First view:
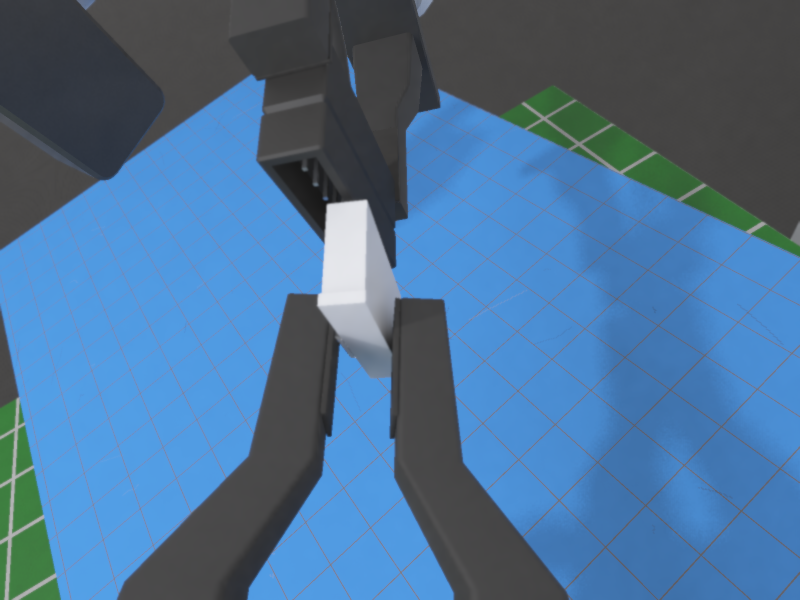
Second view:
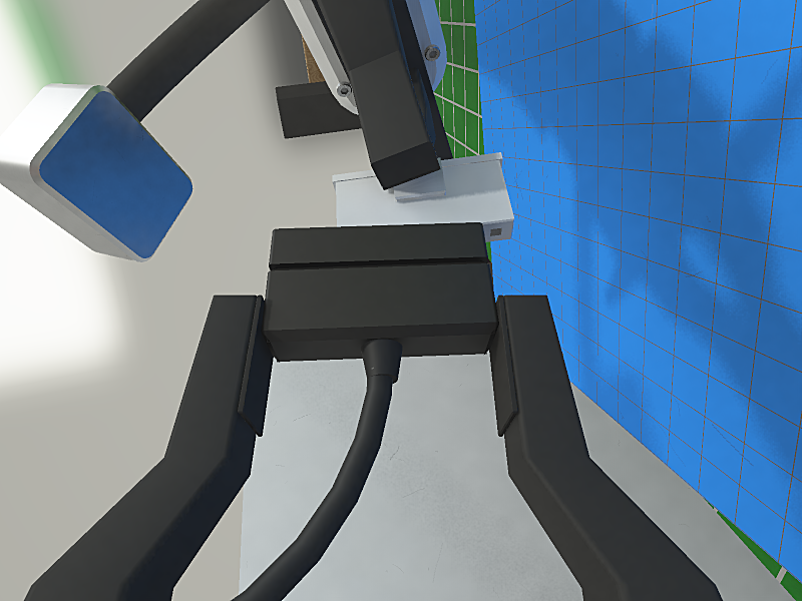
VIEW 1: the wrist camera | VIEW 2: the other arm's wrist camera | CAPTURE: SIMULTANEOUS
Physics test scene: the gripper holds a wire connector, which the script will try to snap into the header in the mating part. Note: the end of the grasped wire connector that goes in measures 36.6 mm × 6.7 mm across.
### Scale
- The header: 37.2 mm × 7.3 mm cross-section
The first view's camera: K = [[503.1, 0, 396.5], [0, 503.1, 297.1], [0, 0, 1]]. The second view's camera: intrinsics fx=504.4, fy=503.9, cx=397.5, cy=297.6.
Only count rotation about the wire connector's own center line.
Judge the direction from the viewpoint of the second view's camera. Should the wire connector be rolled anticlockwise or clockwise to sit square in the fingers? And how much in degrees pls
12° anticlockwise
